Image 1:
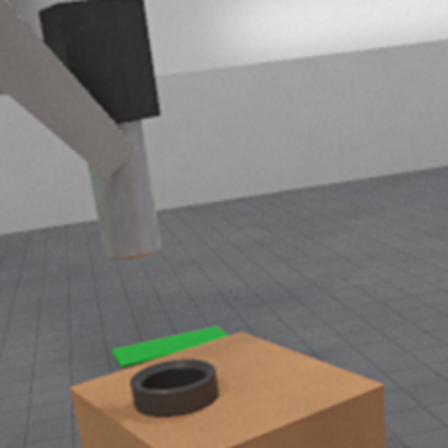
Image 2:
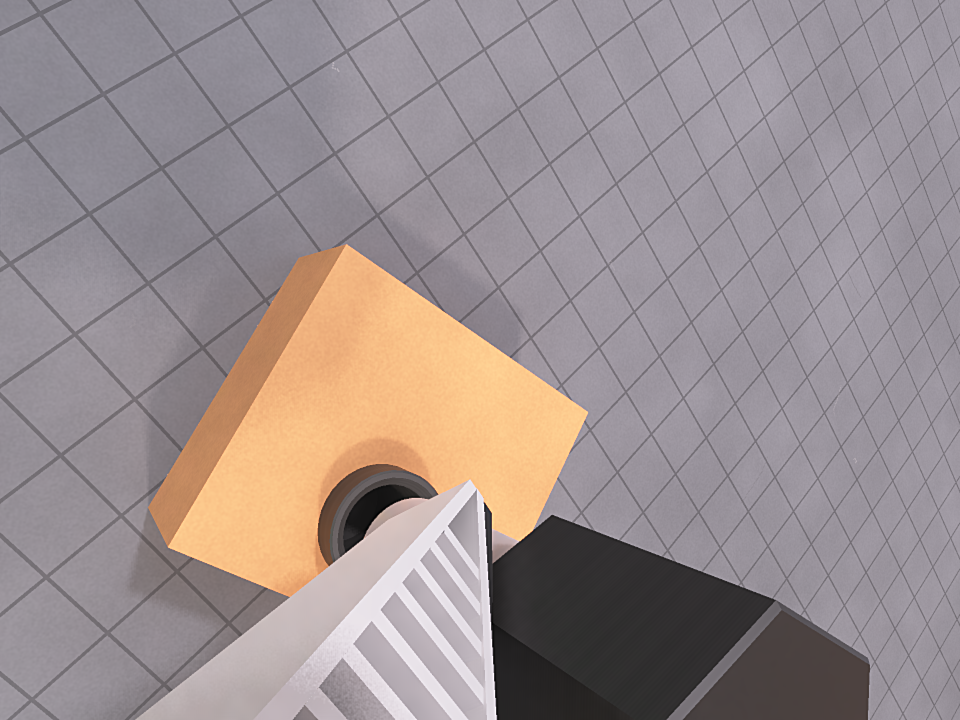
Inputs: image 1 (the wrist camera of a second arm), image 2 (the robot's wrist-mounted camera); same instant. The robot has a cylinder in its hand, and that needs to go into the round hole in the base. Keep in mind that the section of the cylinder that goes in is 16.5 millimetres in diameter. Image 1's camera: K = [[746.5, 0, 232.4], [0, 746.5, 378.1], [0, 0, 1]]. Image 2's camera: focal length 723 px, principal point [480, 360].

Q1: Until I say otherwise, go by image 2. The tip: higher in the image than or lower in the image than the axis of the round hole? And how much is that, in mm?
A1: Higher, 8 mm

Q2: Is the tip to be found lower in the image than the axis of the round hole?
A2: No

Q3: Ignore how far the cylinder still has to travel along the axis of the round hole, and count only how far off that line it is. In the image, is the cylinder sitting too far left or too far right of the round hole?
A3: Left
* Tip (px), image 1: [133, 254]
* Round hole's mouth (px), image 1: [172, 374]
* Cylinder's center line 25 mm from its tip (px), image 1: [118, 165]
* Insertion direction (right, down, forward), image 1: [0.12, 0.92, 0.37]
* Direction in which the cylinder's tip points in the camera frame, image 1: [0.12, 0.92, 0.37]
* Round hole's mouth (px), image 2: [391, 533]
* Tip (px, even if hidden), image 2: [407, 550]
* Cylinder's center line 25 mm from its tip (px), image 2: [492, 604]
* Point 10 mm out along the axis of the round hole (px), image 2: [412, 546]
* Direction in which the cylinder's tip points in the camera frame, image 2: [-0.50, -0.04, 0.86]
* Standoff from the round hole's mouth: 34 mm
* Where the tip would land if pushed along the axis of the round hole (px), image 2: [334, 503]
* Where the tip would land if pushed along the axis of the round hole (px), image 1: [152, 362]
